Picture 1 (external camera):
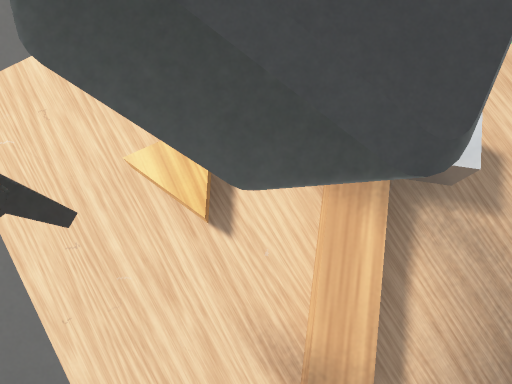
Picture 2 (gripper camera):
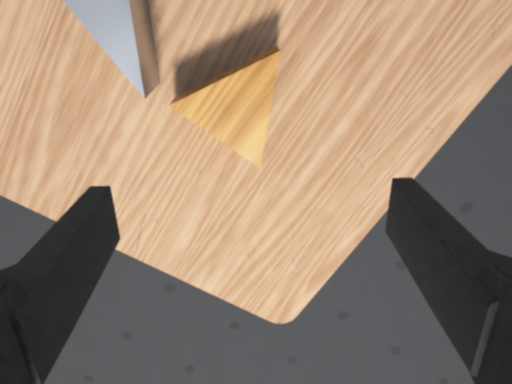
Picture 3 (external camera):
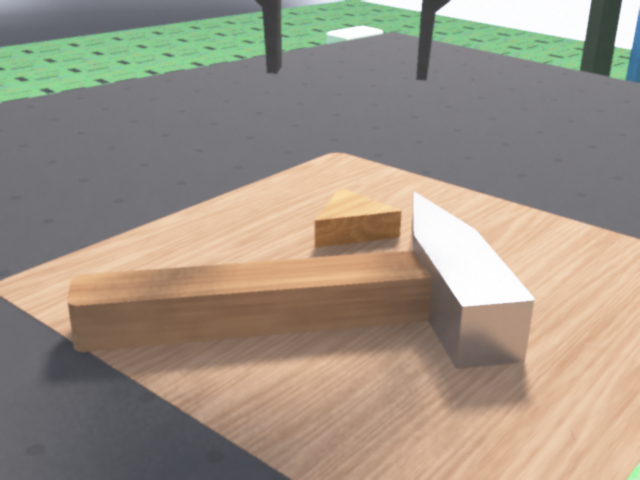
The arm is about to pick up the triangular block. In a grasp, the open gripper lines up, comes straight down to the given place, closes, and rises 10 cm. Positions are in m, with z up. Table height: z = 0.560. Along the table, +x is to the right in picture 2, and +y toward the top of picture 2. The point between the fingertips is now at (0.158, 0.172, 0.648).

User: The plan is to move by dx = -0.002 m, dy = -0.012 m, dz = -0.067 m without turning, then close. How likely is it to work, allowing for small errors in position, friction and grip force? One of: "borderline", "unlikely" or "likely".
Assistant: unlikely

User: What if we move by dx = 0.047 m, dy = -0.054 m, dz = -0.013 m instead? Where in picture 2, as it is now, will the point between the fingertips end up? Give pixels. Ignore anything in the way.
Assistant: (386, 326)

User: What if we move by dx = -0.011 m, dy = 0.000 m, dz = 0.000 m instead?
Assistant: (210, 210)

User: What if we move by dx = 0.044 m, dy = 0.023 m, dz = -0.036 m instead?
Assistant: (388, 93)

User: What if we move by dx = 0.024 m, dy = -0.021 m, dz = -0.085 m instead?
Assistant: (301, 163)

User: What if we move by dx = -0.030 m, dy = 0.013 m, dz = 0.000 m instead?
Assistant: (132, 166)

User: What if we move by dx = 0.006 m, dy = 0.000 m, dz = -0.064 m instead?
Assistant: (264, 134)

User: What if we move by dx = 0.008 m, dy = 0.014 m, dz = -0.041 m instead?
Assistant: (274, 114)
